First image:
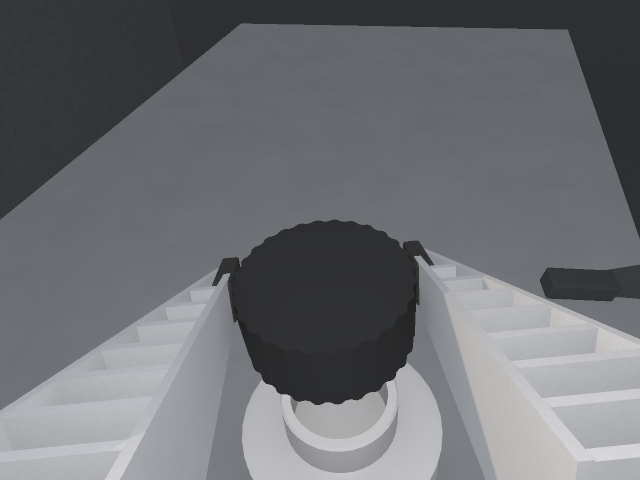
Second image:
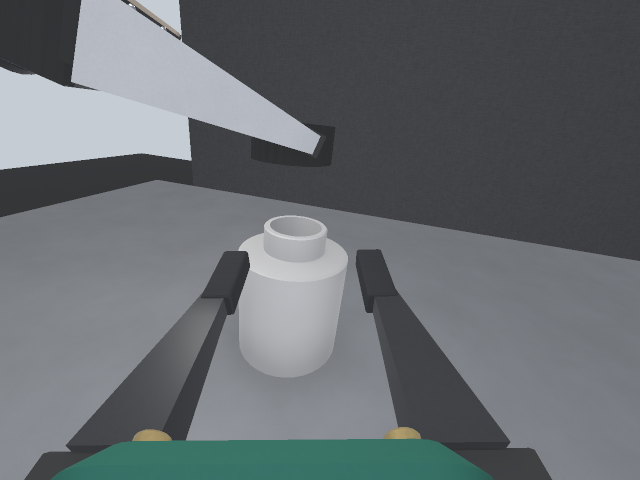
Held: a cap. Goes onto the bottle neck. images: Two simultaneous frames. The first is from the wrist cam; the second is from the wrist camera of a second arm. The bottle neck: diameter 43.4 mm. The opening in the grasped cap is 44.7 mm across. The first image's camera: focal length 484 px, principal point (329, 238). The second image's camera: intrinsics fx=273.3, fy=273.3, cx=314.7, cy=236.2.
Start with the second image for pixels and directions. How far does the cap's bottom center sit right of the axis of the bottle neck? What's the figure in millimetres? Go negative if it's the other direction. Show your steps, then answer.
Bottom at (291, 160), bottle neck at (296, 225)
Gap along the axis ≈ 43.2 mm
Pushed straight on, it lands at (287, 224)
Its miss has a component of 8.8 px left
Scale that way ≈ 1.46 px/mm
Offset = 8.8 / 1.46 = 6.0 mm
=> -6.0
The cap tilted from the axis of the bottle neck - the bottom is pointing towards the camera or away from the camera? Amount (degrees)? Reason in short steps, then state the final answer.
If it were straight, the cap would be seen about 82° from end-on
It's seen about 83° from end-on
Its tail end leans 83 - 82 = 1° away from the camera, so its bottom points towards the camera
=> towards, 1 degree
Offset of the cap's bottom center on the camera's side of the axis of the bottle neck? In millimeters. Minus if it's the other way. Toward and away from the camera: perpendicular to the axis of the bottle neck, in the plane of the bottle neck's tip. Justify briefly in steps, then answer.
The second image: bottom at (291, 160), bottle neck at (296, 225)
The first image: bottom at (330, 329), bottle neck at (338, 392)
Let g be the gap along the axis, d the offset away from the second image's camera, and s the offset to the right in the second image
s ≈ -6.0 mm
In the second image it looks 40.4 mm out along the axis: 0.93 g + 0.37 d + 0.01 s = 40.4
In the first image it looks -1.0 mm across the axis (right is positive): -1.0 d + 0.02 s = -1.0
Solving: g = 43.2 mm, d = 0.9 mm
=> -0.9
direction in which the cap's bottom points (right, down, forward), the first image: [0.09, 0.76, 0.65]
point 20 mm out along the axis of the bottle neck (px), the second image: (298, 197)
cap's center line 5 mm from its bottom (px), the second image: (292, 152)
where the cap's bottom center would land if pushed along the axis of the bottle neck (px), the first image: (337, 407)
